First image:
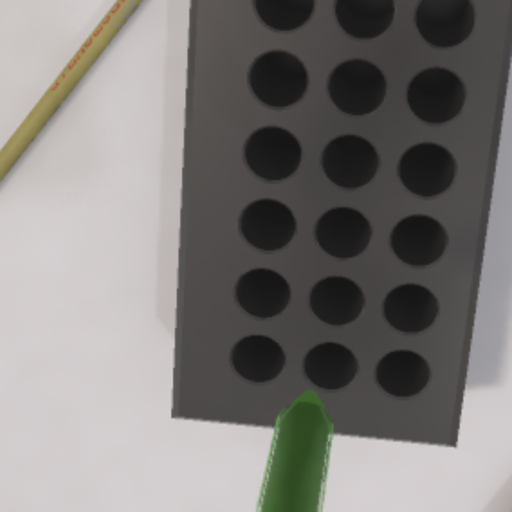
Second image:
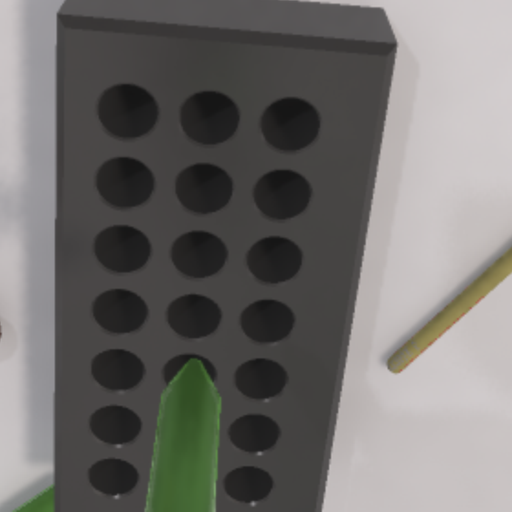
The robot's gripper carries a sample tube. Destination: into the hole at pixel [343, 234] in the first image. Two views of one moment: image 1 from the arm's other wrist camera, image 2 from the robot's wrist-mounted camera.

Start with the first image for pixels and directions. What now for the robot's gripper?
Move the sample tube 9 mm closer to the camera. Then slide it straight in.
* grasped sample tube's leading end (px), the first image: [310, 395]
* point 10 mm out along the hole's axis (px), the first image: [339, 255]
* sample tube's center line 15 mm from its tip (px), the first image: [299, 457]
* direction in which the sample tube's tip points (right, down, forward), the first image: [0.02, -0.25, 0.97]
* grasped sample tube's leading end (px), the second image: [194, 364]
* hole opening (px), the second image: [198, 256]
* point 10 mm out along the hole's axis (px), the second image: [195, 285]
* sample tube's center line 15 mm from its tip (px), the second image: [187, 437]
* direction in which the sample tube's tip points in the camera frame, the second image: [-0.02, -0.39, 0.92]
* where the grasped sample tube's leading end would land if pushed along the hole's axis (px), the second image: [208, 218]
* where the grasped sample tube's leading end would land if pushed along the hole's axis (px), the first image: [332, 273]
